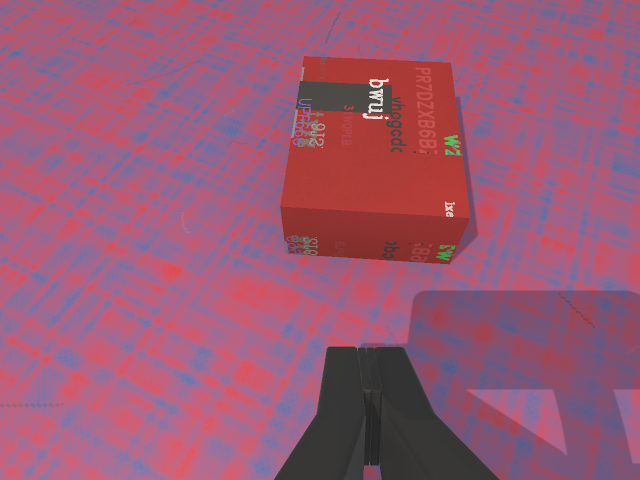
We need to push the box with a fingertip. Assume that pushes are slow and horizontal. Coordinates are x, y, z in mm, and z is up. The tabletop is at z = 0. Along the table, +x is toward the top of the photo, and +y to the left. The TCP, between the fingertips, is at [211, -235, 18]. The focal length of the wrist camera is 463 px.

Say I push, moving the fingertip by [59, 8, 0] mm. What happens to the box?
It slides, and turns clockwise by about 5° (seen from above).
